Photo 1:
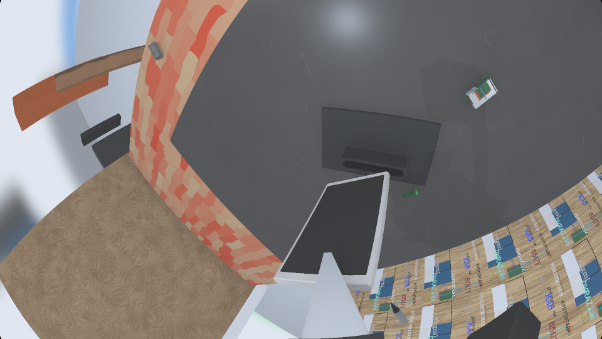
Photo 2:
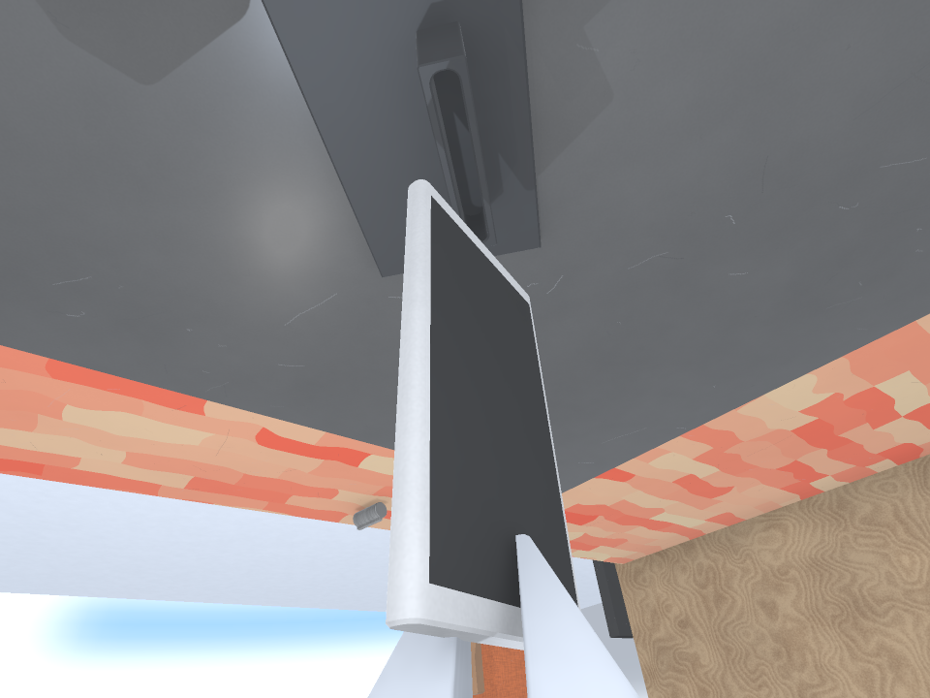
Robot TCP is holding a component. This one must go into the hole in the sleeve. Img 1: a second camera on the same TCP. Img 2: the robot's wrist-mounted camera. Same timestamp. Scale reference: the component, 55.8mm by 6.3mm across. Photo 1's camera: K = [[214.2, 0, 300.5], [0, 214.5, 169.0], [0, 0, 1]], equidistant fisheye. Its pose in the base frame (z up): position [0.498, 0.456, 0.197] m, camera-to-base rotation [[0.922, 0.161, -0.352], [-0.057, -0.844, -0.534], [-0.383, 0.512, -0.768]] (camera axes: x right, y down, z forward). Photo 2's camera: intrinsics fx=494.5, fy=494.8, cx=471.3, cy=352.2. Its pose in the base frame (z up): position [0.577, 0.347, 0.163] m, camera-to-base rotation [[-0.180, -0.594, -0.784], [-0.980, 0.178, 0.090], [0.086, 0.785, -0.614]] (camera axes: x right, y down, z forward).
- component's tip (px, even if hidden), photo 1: (356, 180)
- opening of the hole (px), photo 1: (373, 168)
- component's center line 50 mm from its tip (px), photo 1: (342, 221)
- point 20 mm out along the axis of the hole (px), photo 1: (370, 181)
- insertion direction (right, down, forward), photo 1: [0.38, -0.51, 0.77]
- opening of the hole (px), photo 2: (463, 170)
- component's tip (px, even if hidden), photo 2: (475, 249)
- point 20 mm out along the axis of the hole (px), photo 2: (469, 210)
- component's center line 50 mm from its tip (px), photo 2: (487, 395)
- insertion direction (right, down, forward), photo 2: [-0.09, -0.78, 0.61]
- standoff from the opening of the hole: 23.3 mm
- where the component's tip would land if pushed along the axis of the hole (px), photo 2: (469, 201)
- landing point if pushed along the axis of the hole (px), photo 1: (361, 166)
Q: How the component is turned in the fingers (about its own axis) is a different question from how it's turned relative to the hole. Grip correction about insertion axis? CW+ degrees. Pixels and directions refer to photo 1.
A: +23°
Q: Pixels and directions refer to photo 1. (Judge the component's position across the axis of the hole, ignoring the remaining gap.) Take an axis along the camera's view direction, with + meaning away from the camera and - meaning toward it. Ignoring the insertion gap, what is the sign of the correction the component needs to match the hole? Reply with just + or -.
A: -
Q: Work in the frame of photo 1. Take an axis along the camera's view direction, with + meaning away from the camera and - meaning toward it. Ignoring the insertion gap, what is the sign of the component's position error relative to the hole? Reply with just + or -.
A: +
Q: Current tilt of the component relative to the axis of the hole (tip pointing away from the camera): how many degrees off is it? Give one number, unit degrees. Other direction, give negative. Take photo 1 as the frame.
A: 2
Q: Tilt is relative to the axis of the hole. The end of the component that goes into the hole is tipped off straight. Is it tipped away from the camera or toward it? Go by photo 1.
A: away
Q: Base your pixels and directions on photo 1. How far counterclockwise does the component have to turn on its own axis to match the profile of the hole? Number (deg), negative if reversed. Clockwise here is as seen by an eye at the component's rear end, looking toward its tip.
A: -25
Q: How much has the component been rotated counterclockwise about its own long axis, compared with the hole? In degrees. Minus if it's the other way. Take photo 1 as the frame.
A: 25
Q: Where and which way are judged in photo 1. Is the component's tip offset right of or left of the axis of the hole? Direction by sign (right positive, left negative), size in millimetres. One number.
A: -11.1
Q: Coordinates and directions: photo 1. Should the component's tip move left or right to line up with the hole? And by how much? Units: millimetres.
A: right, 11.1 mm
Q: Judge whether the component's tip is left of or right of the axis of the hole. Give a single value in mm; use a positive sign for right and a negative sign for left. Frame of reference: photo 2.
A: 0.4
